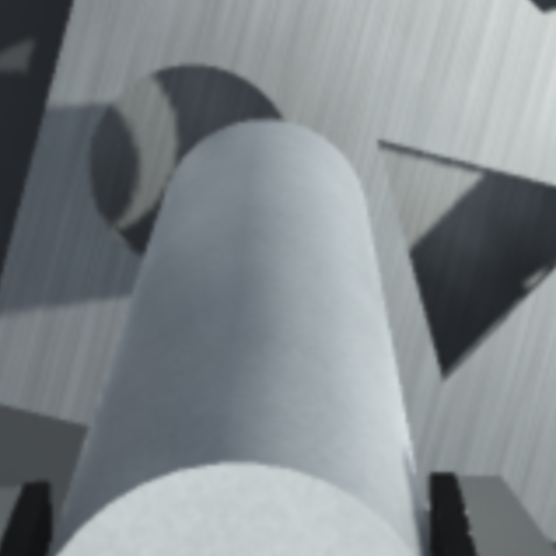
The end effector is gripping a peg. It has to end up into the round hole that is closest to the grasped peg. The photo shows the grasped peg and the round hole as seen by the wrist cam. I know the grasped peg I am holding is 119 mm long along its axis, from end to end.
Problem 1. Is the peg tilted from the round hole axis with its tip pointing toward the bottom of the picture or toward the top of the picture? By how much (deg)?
0 degrees
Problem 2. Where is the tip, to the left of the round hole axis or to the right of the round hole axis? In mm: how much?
12.7 mm right
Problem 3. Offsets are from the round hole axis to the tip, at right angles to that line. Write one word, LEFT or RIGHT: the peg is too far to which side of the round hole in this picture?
RIGHT
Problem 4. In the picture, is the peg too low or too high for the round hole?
It's too low in the picture.
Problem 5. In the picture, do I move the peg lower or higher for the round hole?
Move it higher in the picture.
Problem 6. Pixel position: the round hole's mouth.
(192, 167)
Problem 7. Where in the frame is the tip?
(264, 222)
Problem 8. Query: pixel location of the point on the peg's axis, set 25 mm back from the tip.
(261, 273)
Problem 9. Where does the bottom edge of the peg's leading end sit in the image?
(264, 323)
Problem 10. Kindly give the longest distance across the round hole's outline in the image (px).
207
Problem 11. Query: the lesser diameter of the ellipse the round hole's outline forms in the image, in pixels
203
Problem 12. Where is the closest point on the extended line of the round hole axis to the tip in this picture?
(181, 204)
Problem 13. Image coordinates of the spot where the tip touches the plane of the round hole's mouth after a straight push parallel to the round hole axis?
(266, 183)
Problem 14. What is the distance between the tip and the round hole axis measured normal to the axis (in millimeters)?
13.0
